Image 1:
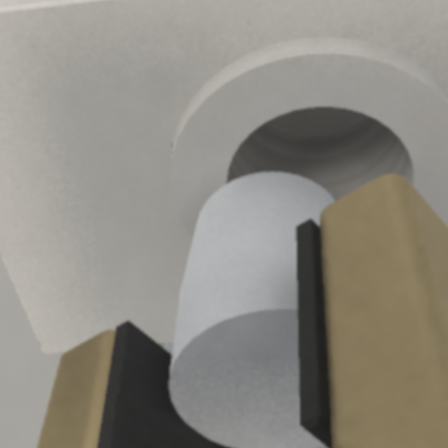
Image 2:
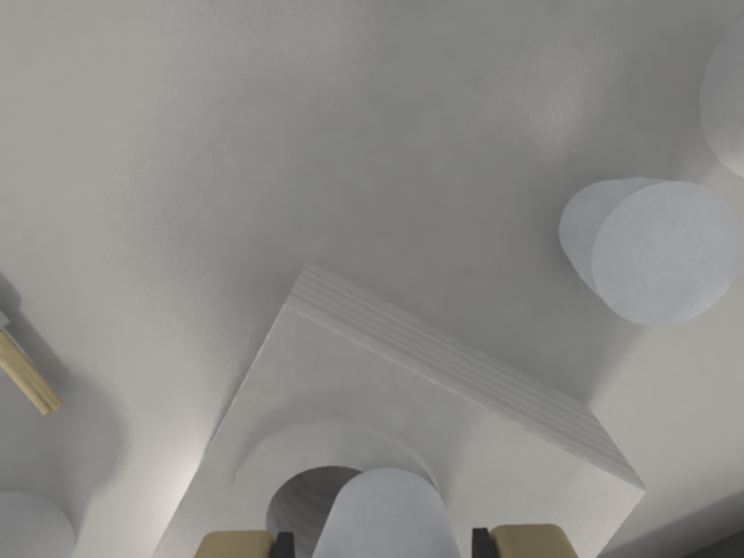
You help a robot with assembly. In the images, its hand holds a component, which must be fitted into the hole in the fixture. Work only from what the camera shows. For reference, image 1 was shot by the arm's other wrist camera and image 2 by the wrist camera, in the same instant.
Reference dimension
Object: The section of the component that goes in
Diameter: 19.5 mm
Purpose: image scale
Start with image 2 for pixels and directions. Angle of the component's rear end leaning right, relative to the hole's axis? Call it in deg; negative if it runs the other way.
-2

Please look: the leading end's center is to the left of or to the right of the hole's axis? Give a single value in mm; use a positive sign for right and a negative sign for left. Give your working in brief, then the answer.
Leading end at (389, 518), hole at (334, 526)
Gap along the axis ≈ 0.4 mm
Pushed straight in, it lands at (388, 516)
Its miss has a component of 54.0 px right
Scale that way ≈ 6.85 px/mm
Offset = 54.0 / 6.85 = 7.9 mm
Answer: 7.9

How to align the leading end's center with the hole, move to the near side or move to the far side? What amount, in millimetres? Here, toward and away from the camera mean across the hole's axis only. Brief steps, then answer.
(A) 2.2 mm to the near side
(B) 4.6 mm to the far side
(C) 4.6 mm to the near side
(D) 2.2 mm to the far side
Image 2: leading end at (389, 518), hole at (334, 526)
Image 1: leading end at (270, 231), hole at (320, 185)
Let g be the gap along the axis, d the offset away from image 2's camera, and s the offset to the right in image 2
s ≈ 7.9 mm
In image 2 it looks -1.9 mm out along the axis: 0.62 g + 0.78 d - 0.05 s = -1.9
In image 1 it looks 4.7 mm out along the axis: 0.63 g - 0.69 d + 0.37 s = 4.7
Solving: g = 0.4 mm, d = -2.2 mm
Answer: D
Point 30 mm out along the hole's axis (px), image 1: (335, 404)
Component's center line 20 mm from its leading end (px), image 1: (277, 364)
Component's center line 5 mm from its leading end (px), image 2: (388, 541)
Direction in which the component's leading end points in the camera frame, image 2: [0.05, -0.26, 0.96]
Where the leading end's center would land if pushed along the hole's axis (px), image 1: (270, 228)
